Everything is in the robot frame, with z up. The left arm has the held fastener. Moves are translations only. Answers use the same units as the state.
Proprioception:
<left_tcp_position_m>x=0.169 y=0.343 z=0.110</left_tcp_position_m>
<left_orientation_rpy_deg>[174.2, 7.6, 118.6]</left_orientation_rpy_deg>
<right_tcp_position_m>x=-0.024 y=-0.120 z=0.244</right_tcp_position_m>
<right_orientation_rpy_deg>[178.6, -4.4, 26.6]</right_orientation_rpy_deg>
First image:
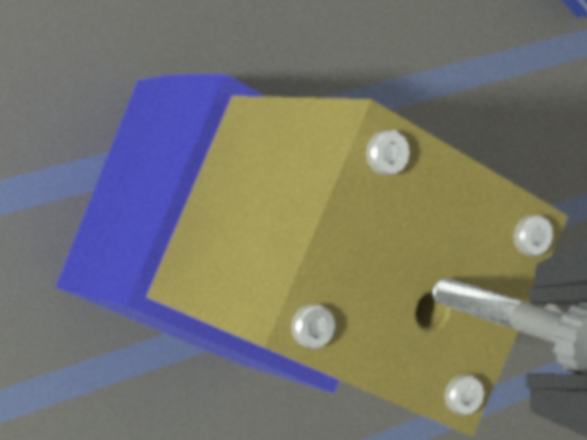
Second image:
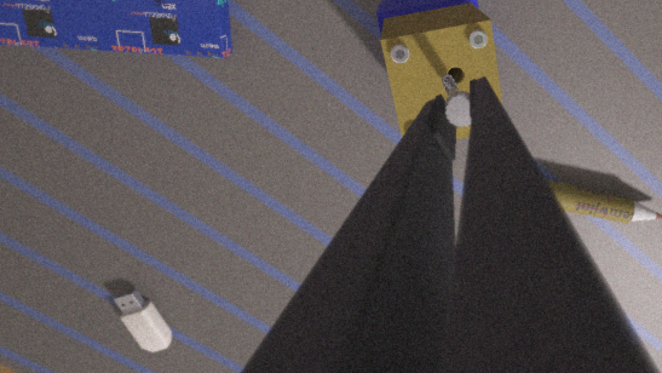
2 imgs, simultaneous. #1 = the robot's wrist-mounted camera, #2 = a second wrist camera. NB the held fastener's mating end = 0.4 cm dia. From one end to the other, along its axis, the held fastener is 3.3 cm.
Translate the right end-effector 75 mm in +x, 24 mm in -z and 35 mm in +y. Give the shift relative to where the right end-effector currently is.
x=0.075 y=0.035 z=-0.024
